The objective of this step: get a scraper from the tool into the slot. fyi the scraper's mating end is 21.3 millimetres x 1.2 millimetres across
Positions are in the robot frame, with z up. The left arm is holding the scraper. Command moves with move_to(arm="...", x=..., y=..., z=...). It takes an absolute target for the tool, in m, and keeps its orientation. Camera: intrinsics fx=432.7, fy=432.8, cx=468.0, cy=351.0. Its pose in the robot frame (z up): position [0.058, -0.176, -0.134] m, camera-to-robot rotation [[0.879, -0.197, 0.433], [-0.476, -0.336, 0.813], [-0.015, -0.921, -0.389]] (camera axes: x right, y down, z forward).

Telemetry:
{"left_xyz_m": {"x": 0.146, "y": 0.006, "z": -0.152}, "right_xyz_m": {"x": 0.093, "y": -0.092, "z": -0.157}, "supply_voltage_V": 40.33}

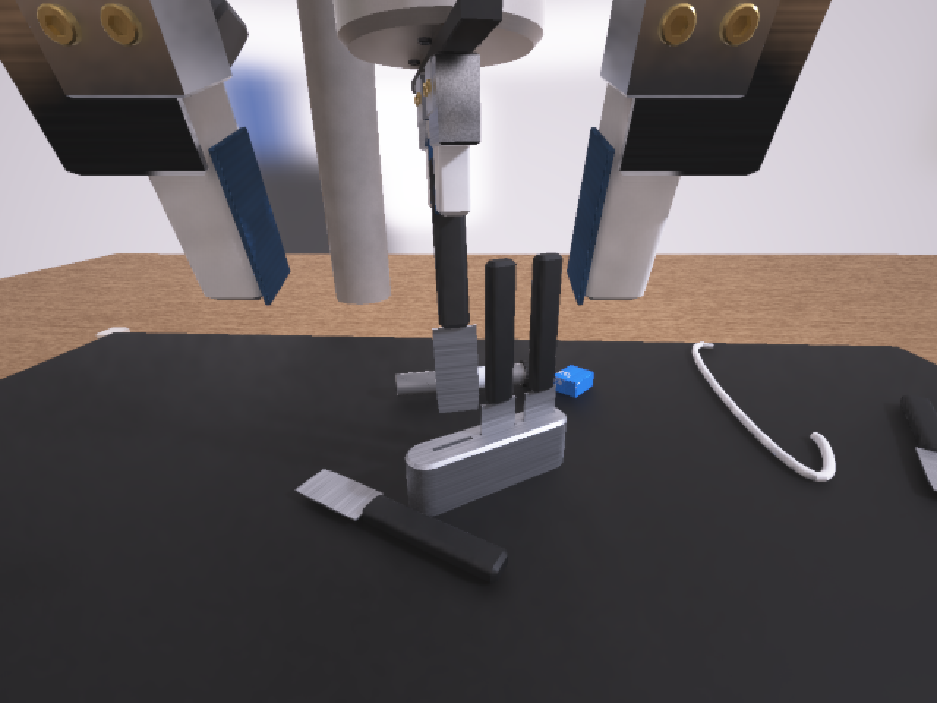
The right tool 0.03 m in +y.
move_to(arm="right", x=0.093, y=-0.062, z=-0.157)
